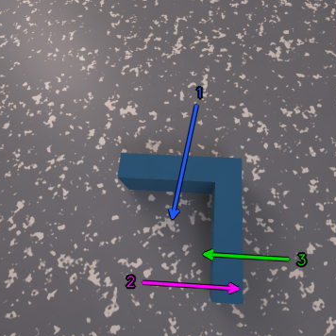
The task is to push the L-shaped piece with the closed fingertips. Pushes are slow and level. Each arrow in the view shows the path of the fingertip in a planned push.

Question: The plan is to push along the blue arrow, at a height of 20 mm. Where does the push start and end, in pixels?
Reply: From (196, 105) to (172, 217)

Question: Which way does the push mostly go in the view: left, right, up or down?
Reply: down

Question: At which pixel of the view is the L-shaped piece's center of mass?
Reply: (200, 203)

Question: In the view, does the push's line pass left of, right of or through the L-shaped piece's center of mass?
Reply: Left of it

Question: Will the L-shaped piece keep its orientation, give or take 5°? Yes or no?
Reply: No
